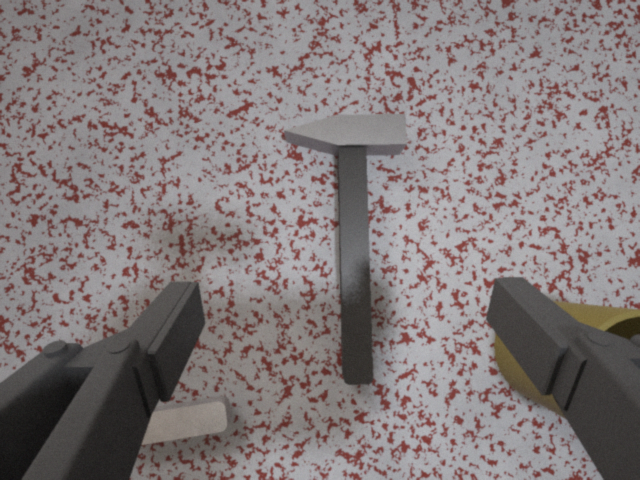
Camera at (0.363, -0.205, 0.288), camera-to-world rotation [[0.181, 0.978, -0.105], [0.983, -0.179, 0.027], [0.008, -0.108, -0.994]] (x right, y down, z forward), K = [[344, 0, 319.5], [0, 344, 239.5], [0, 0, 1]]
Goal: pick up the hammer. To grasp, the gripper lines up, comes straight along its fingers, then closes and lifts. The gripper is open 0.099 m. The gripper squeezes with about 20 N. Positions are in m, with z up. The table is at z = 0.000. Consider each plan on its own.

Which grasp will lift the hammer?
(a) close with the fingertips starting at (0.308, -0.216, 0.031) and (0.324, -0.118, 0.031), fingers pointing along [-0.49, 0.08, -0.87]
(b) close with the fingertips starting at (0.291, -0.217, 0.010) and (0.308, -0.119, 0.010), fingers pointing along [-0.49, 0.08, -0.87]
(b)

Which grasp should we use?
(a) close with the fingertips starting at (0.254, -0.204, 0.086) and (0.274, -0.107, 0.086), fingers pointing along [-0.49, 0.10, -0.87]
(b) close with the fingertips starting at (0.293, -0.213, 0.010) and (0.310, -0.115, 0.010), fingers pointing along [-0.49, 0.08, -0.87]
(b)
